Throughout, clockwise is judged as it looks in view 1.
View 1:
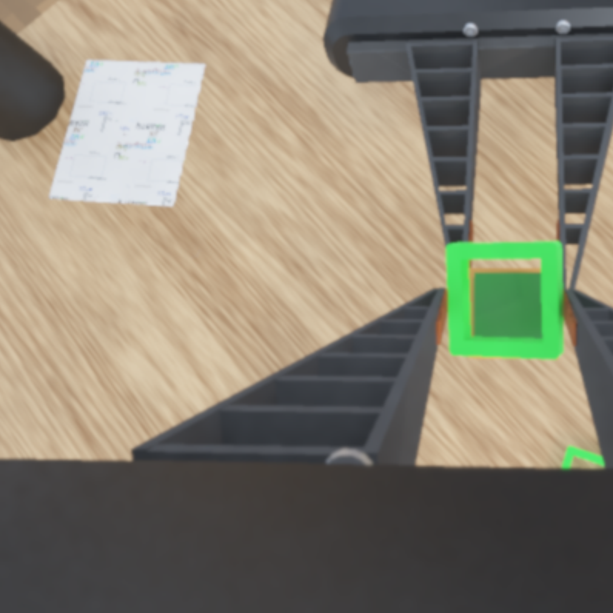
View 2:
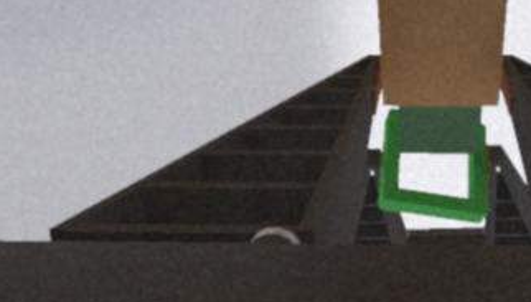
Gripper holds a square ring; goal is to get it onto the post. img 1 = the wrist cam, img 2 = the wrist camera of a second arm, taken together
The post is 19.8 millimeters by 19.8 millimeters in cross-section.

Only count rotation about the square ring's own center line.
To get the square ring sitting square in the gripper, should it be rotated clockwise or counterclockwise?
Clockwise
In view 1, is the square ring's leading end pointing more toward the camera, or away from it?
Away
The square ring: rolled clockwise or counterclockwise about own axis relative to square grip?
Counterclockwise
